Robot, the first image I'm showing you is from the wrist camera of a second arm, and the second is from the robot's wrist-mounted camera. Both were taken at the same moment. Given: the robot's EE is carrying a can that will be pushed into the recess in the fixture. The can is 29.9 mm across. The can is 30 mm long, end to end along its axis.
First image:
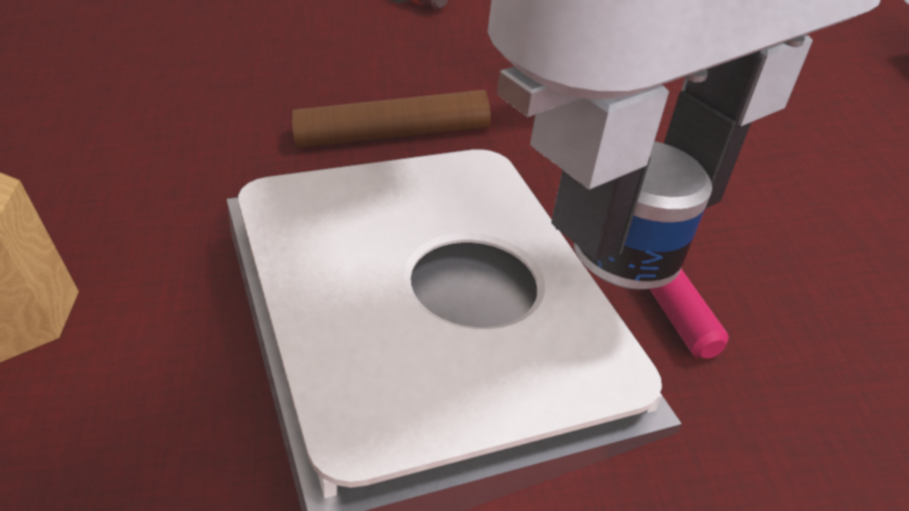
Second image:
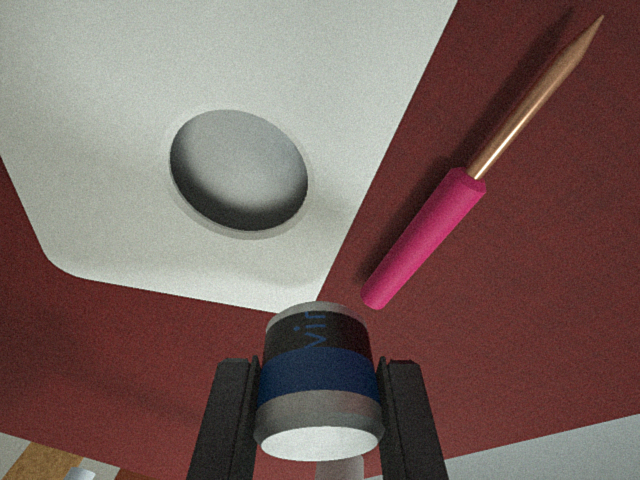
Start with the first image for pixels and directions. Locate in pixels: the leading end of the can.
[625, 257]
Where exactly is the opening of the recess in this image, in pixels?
[474, 277]
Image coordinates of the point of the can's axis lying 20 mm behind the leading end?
[645, 199]
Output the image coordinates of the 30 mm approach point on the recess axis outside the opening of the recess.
[486, 200]
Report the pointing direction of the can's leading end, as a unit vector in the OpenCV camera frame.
[-0.12, 0.76, 0.63]
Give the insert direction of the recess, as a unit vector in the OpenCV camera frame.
[-0.09, 0.75, 0.65]
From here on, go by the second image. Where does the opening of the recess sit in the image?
[239, 183]
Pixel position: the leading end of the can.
[316, 327]
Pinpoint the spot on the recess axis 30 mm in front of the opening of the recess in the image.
[208, 256]
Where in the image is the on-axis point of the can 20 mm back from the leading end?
[318, 398]
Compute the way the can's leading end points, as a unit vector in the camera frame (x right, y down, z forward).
[-0.03, -0.66, 0.75]
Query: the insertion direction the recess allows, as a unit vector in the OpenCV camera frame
[0.01, -0.66, 0.75]
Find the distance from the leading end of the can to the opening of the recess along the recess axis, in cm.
2.47
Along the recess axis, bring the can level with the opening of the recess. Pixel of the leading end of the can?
[317, 267]
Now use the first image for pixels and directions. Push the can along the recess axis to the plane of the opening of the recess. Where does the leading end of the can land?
[606, 319]
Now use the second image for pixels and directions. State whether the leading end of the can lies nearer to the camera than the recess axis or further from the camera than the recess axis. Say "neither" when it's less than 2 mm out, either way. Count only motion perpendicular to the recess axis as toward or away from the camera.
further
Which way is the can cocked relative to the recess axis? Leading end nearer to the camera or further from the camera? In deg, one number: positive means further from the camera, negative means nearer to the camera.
+1
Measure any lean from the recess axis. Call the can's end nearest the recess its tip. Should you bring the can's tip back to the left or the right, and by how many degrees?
The right, 2°
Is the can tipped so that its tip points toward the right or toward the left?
Its tip points toward the left.
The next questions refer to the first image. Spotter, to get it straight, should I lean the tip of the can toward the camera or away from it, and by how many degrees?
Away from the camera, 2°
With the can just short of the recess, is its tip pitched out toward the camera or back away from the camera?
Out toward the camera
